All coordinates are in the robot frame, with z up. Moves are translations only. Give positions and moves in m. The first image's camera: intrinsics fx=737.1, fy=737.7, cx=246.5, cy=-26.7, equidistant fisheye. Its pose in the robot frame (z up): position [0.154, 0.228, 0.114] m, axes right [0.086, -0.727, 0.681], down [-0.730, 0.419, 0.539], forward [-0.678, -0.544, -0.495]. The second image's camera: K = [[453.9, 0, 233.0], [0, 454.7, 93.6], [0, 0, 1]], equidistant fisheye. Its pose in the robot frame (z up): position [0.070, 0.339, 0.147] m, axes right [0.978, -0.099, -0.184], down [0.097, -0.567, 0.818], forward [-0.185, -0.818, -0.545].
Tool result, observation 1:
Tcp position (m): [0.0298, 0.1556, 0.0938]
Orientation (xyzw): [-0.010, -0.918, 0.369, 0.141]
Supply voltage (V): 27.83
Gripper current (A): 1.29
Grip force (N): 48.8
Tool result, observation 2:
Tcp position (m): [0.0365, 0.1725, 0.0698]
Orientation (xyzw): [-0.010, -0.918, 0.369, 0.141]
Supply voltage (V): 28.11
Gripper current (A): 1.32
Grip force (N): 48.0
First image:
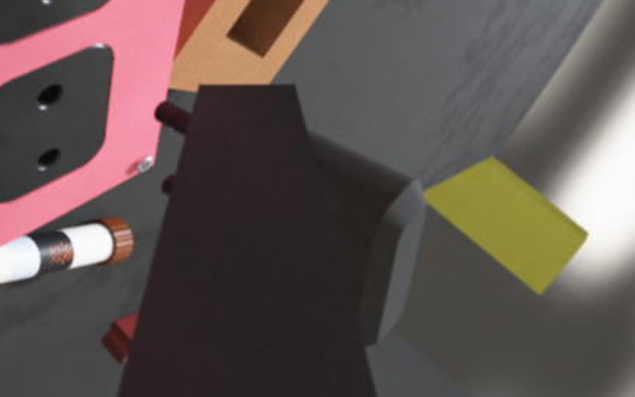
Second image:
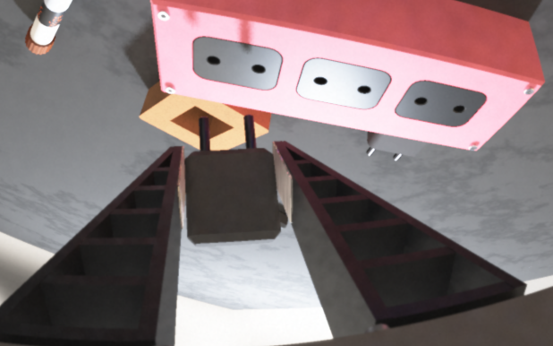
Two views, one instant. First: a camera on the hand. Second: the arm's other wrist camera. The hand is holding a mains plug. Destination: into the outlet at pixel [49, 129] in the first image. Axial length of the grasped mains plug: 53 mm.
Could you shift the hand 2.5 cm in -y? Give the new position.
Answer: [0.0365, 0.1475, 0.0698]

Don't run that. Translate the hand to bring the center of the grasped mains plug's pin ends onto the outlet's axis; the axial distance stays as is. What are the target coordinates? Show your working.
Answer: Now at [0.0365, 0.1725, 0.0698]
Move by [0.0029, 0.0163, 0.0000]
x: 0.0365 + 0.0029 = 0.0394
y: 0.1725 + 0.0163 = 0.1888
z: 0.0698 + 0.0000 = 0.0698
Answer: [0.0394, 0.1888, 0.0698]

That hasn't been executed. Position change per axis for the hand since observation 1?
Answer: [0.0067, 0.0169, -0.0240]
